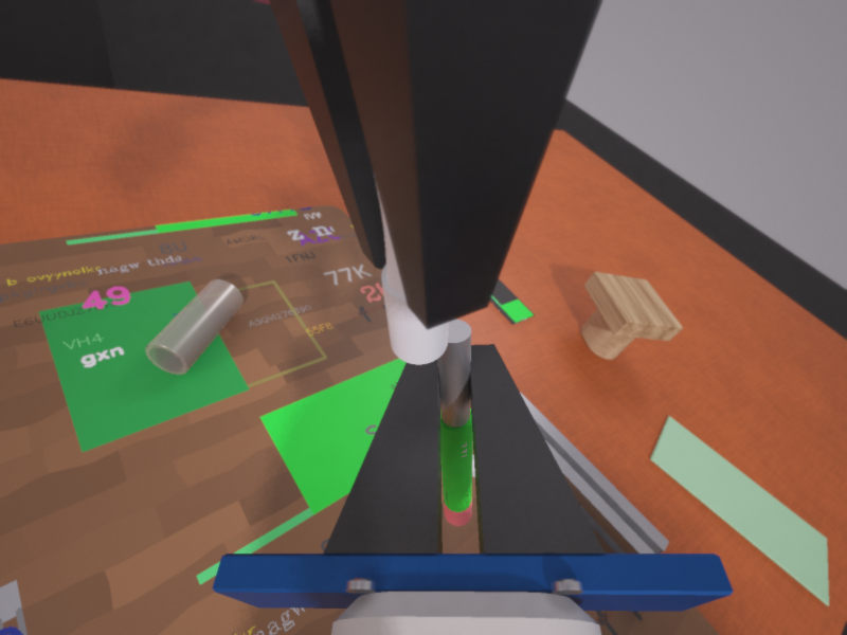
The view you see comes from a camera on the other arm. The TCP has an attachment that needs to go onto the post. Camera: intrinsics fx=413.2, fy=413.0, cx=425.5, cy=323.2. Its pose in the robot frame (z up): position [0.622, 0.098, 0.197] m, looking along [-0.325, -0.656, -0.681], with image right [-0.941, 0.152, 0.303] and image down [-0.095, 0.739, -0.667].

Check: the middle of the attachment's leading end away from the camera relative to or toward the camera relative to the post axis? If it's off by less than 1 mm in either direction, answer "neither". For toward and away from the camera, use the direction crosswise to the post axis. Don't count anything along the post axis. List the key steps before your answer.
Leading end at [419, 340], post at [453, 330]
Gap along the axis ≈ 3.8 mm
Pushed straight on, it lands at [420, 353]
Its miss has a component of 20.3 px toward the camera
Scale that way ≈ 3.05 px/mm
Offset = 20.3 / 3.05 = 6.7 mm
Answer: Toward
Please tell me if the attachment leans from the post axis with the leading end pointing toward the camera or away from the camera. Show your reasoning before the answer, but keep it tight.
If it were straight, the attachment would be seen about 47° from end-on
It's seen about 34° from end-on
Its tail end leans 47 - 34 = 13° toward the camera, so its leading end points away from the camera
Answer: Away
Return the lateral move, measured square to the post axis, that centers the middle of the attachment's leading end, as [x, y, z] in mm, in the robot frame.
[-8.3, -5.6, 2.3]
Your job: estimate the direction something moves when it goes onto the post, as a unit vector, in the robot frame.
[-0.34, 0.13, -0.93]
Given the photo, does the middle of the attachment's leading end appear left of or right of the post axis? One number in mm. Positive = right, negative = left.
-7.8
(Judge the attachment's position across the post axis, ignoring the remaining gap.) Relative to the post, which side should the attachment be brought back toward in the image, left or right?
Right
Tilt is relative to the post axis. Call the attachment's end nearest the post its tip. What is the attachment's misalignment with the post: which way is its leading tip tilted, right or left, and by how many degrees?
Left, 3 degrees
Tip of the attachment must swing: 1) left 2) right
2
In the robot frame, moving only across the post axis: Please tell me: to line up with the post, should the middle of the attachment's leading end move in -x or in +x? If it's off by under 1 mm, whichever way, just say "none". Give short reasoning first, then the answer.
Move right ≈ 7.8 mm, along [-0.92, 0.12, 0.36]
Move away from the camera ≈ 6.7 mm, along [-0.16, -0.98, -0.08]
x: 7.8 × -0.92 + 6.7 × -0.16 = -8.2 mm
Answer: -x
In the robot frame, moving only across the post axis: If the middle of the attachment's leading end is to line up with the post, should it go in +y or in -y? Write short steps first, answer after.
Move right ≈ 7.8 mm, along [-0.92, 0.12, 0.36]
Move away from the camera ≈ 6.7 mm, along [-0.16, -0.98, -0.08]
y: 7.8 × 0.12 + 6.7 × -0.98 = -5.6 mm
Answer: -y
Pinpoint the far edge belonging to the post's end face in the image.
[452, 319]
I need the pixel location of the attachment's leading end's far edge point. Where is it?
[418, 318]
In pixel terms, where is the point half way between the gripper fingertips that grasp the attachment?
[418, 280]
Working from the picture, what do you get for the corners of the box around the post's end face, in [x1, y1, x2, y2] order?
[435, 319, 471, 343]
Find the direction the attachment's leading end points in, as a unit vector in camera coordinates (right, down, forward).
[0.01, 0.60, 0.80]
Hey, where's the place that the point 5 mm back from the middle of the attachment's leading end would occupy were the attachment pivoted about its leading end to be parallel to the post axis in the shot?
[417, 323]
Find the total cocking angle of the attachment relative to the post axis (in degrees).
12
